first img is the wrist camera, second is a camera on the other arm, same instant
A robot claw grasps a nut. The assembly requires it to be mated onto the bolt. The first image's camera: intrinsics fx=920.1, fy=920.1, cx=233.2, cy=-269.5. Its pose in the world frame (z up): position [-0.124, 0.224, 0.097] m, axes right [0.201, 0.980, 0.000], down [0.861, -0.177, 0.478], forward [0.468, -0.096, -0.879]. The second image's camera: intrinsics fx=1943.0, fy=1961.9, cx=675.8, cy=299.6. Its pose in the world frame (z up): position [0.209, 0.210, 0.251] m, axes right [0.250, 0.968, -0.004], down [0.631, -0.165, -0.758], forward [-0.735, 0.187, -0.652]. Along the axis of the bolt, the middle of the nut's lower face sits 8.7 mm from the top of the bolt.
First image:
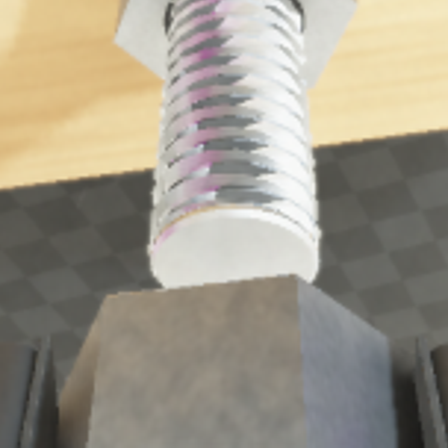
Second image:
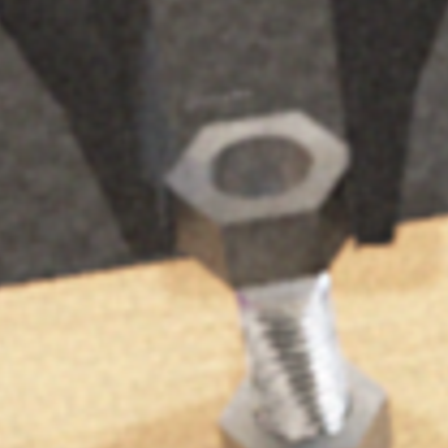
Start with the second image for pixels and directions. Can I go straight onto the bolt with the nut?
Yes. It's lined up and straight, so guide it straight on.
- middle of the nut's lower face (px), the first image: (234, 371)
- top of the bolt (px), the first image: (234, 266)
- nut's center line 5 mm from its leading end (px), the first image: (234, 442)
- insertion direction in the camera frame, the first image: [0.00, -0.48, 0.88]
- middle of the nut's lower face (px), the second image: (272, 234)
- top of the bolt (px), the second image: (279, 276)
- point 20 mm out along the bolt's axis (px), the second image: (262, 178)
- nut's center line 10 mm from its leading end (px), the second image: (263, 184)
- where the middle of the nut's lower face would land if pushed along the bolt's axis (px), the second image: (279, 276)
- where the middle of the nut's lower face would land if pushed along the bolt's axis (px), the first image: (234, 266)

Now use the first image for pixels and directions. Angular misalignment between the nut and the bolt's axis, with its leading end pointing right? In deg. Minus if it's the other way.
0

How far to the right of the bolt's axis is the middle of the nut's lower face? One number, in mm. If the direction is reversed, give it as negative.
-0.1

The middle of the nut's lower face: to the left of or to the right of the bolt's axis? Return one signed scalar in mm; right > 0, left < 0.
-0.1
